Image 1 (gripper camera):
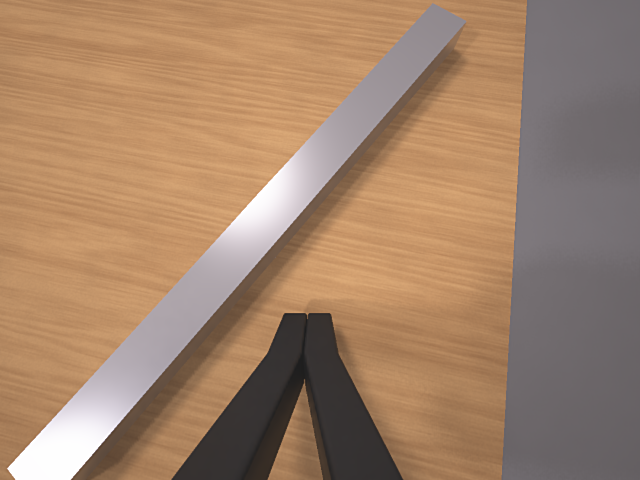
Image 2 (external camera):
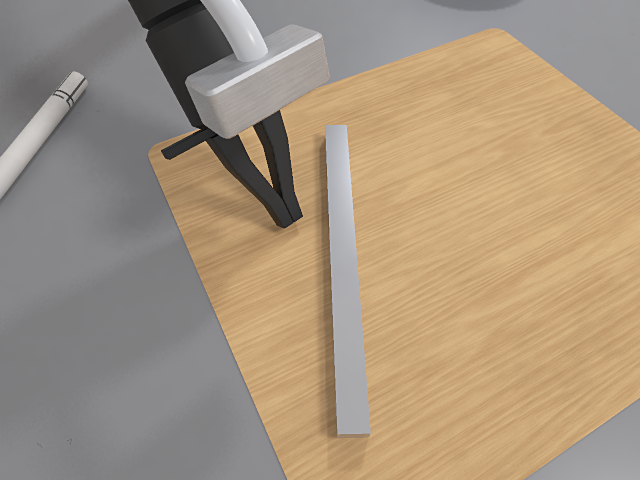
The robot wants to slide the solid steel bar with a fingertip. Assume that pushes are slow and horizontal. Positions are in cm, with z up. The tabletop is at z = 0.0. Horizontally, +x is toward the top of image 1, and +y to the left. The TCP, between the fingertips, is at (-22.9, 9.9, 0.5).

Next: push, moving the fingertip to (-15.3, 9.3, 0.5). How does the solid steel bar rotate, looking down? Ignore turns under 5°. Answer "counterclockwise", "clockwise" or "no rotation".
counterclockwise

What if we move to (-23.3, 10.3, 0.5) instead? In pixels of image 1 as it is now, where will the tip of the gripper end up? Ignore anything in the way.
(296, 341)

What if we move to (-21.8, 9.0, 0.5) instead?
(333, 295)
